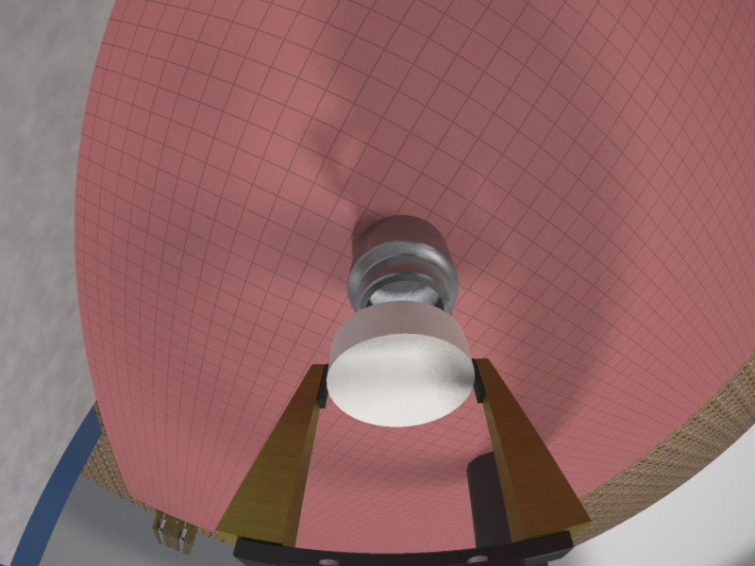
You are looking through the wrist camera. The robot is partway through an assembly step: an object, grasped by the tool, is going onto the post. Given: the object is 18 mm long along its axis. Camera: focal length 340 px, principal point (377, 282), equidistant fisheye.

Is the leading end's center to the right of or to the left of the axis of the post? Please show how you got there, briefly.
Leading end at (399, 354), post at (404, 314)
Gap along the axis ≈ 38.8 mm
Pushed straight on, it lands at (397, 301)
Its miss has a component of 6.5 px to the left
Scale that way ≈ 1.94 px/mm
Offset = 6.5 / 1.94 = 3.4 mm
Answer: left
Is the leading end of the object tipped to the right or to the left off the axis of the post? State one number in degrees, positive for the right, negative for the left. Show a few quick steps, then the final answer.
Leading end at (399, 354)
10 mm back along its center line: (400, 371)
If it were straight, that would be at (399, 371)
The difference has a component of 0.5 px to the right
At about 2.52 px/mm, that's 0.5 / 2.52 = 0.2 mm
Its rear end leans asin(0.2 / 10) = 1° that way, so its leading end points to the left
Answer: -1
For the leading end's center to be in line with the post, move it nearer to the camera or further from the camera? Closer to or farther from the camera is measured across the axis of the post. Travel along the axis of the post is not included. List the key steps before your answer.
Leading end at (399, 354), post at (404, 314)
Gap along the axis ≈ 38.8 mm
Pushed straight on, it lands at (397, 301)
Its miss has a component of 13.8 px nearer to the camera
Scale that way ≈ 1.57 px/mm
Offset = 13.8 / 1.57 = 8.8 mm
Answer: further
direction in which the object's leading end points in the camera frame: [0.01, -0.56, 0.83]
